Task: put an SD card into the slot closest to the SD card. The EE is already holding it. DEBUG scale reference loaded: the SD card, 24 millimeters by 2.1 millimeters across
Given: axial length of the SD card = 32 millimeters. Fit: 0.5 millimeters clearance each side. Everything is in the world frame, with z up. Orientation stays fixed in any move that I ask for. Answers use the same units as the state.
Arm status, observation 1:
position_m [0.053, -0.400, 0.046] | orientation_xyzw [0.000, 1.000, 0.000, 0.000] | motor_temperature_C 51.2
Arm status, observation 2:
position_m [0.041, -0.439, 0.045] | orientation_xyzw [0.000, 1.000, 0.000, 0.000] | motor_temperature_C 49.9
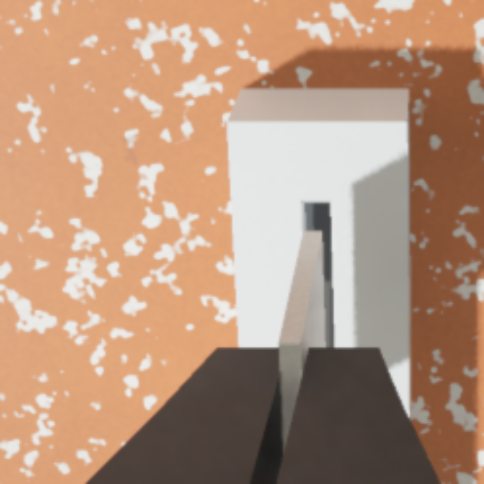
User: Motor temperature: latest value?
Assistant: 49.9 C

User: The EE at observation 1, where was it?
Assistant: [0.053, -0.400, 0.046]
